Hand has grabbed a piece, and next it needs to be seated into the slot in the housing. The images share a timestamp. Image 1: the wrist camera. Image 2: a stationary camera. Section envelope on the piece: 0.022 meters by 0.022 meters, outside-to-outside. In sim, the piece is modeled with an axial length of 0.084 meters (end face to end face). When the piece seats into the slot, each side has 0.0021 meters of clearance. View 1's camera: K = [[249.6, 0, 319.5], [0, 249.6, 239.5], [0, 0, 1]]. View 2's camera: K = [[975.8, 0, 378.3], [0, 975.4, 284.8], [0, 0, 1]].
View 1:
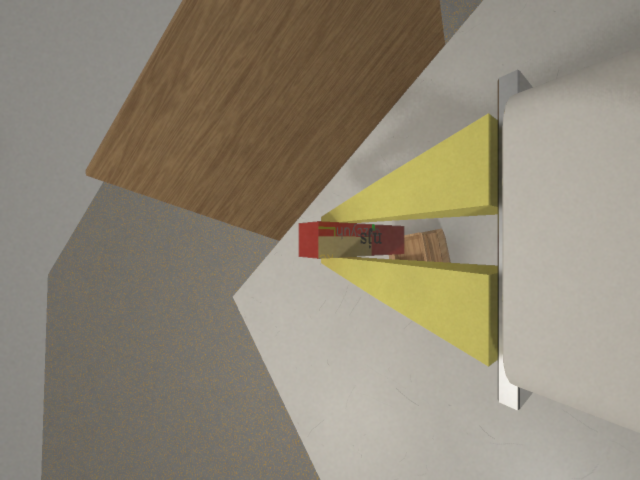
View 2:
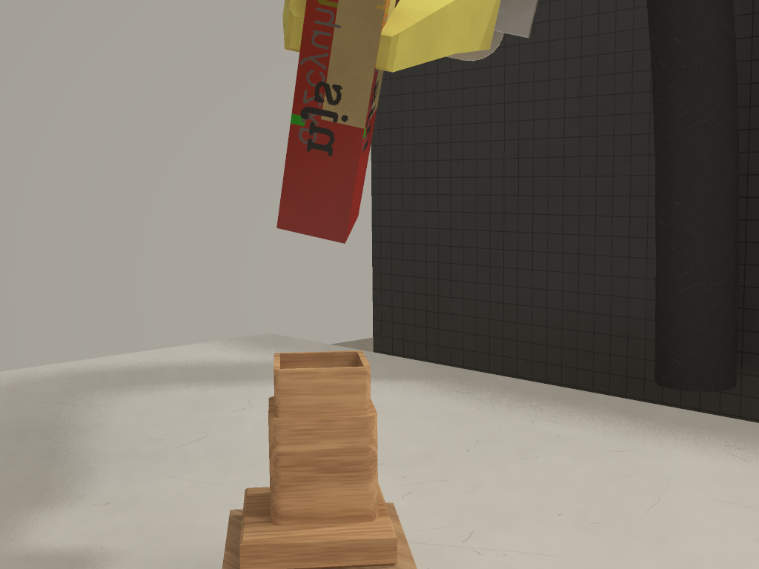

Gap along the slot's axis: 45 mm
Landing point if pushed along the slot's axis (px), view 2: (320, 360)
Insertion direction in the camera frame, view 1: [0.52, 0.23, 0.82]
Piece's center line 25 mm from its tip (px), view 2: (329, 149)
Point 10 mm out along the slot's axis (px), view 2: (319, 329)
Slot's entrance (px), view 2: (320, 359)
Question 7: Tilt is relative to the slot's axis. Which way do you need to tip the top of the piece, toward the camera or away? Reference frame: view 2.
away
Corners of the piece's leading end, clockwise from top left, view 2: (293, 202), (358, 216), (345, 244), (276, 228)
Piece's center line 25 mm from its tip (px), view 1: (372, 240)
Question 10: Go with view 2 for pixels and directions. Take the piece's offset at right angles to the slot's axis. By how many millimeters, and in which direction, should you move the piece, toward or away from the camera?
2 mm away from the camera
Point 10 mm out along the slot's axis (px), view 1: (405, 248)
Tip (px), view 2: (318, 222)
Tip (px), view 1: (392, 240)
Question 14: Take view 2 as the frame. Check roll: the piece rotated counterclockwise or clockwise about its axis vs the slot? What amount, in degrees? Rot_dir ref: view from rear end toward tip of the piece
14° clockwise
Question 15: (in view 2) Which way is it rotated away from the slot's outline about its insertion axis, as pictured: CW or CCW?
CW
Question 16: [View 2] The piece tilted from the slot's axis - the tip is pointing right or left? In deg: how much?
9° left
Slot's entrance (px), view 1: (407, 250)
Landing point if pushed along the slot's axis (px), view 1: (405, 250)
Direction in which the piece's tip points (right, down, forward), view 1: [0.80, 0.00, 0.60]
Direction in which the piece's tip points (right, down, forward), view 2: [-0.17, 0.87, 0.47]
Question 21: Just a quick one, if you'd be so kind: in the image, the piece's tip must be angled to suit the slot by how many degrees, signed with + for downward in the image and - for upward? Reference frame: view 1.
+9°
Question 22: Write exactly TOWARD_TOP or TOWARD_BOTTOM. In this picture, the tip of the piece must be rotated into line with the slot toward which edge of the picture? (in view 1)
TOWARD_BOTTOM
